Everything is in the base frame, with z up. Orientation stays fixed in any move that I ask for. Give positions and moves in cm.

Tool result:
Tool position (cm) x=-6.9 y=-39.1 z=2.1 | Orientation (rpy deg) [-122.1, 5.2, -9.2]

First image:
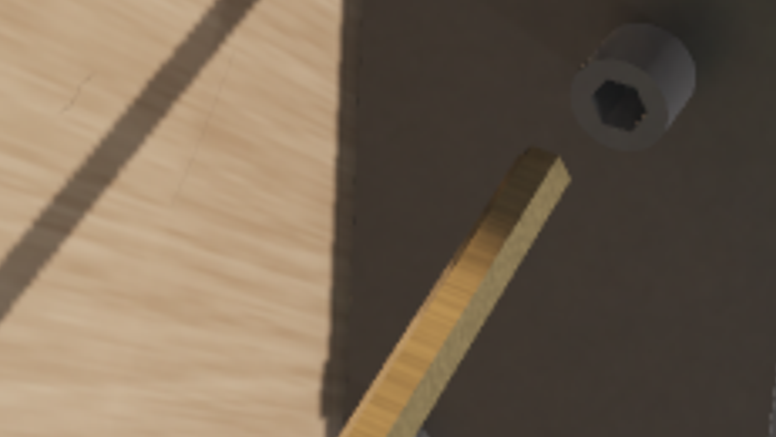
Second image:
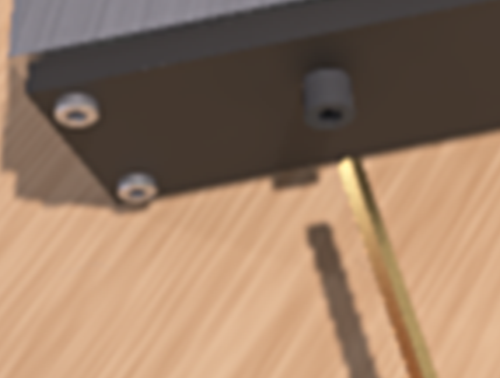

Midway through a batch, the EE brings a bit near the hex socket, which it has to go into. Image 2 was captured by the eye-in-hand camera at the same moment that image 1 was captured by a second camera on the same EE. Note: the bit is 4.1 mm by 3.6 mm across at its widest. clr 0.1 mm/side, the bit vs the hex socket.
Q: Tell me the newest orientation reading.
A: [-122.1, 5.2, -9.2]

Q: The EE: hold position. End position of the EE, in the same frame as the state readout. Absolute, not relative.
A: x=-6.9 y=-39.1 z=2.1
